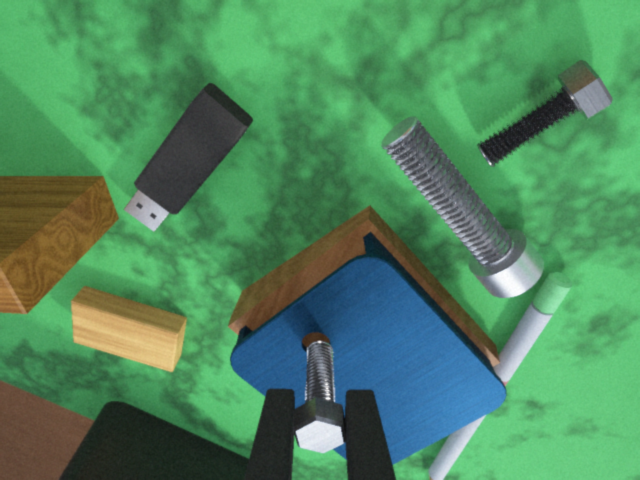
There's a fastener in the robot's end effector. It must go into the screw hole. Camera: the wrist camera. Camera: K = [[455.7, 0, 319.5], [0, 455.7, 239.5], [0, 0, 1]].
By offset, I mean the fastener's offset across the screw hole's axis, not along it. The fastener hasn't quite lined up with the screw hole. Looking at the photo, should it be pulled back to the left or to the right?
It should be pulled back to the left.
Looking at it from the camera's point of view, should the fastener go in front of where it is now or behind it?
front
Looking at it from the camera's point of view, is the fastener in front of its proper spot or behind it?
behind
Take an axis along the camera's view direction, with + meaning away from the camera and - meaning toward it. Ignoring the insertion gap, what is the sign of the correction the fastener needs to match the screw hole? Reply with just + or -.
-
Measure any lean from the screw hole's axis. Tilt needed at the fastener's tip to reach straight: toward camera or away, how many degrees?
Away, 3°
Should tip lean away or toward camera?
away
